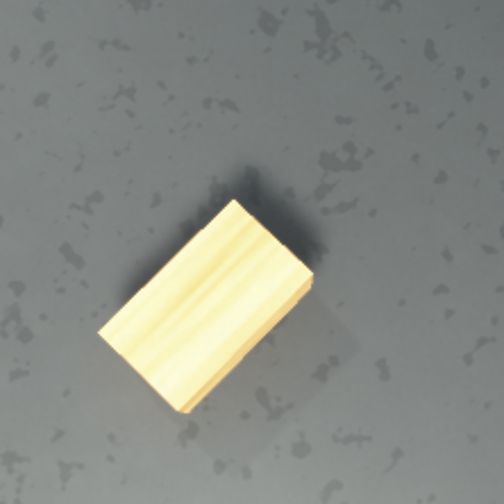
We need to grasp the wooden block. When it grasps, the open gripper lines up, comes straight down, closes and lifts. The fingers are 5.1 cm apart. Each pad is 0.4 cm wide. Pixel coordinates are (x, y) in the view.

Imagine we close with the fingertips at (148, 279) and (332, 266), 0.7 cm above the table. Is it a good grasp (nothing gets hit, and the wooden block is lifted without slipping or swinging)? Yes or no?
No
